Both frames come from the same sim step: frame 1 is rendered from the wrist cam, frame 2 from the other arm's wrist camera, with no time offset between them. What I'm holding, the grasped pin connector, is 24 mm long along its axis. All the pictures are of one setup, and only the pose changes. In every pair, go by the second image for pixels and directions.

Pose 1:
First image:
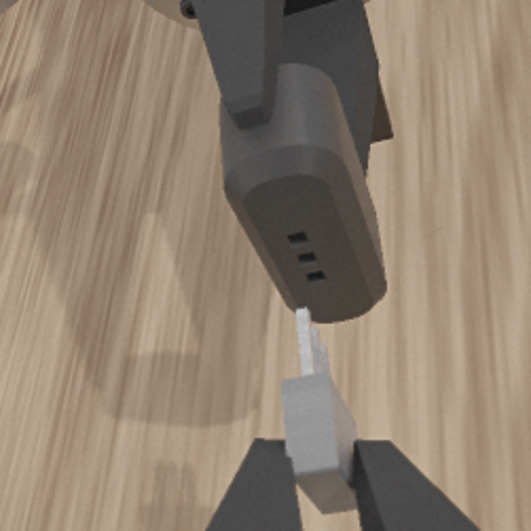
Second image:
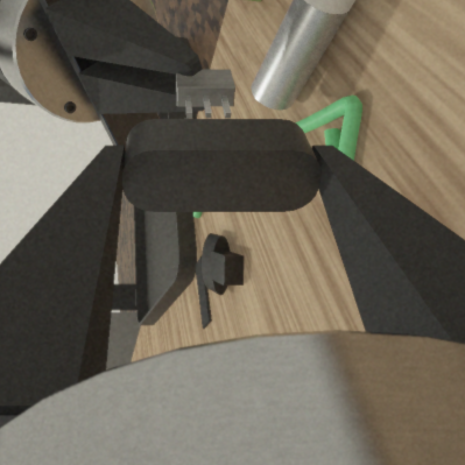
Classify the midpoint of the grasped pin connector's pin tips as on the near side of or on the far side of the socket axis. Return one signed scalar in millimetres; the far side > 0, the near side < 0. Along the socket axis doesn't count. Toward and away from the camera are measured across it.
0
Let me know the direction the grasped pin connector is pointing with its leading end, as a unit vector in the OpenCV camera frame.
[0.00, 0.51, -0.86]
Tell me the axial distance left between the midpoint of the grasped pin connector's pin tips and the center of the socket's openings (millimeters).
12 mm

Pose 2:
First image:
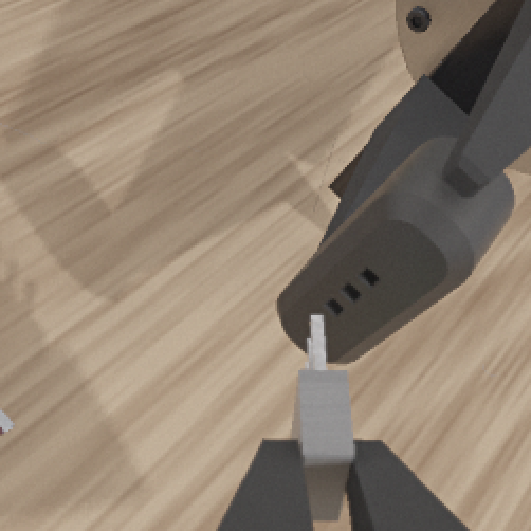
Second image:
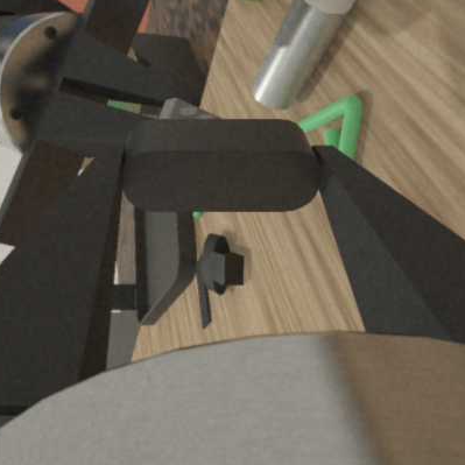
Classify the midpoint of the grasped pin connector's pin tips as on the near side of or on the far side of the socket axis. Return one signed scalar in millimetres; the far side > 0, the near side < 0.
0
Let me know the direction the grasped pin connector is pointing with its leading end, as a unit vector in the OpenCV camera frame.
[0.24, 0.01, -0.97]
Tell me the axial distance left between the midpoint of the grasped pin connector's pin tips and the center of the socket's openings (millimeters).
11 mm
